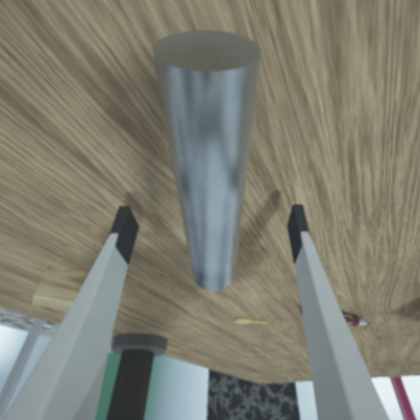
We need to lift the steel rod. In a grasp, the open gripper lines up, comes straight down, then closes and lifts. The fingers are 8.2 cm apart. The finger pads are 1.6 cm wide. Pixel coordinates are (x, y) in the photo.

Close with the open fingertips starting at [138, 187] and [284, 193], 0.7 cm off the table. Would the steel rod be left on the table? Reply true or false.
false
